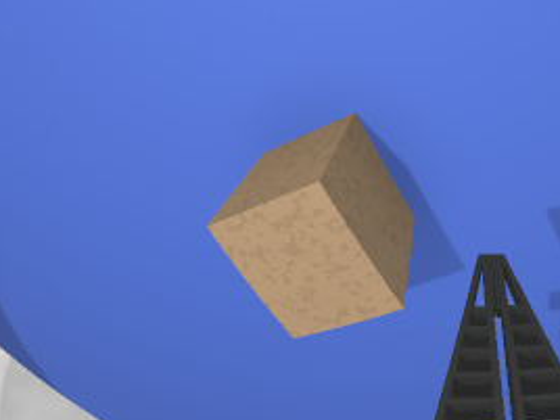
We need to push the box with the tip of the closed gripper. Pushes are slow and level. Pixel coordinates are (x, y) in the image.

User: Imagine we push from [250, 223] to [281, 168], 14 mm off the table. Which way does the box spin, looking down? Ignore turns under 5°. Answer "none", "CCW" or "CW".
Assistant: CW
